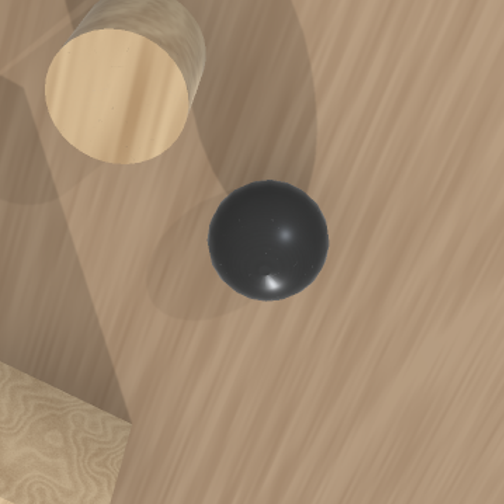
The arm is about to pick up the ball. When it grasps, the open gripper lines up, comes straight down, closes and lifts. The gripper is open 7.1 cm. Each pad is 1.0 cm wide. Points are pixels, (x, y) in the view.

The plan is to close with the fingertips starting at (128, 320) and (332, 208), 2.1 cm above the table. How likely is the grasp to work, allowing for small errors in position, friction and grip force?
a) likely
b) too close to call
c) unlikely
a
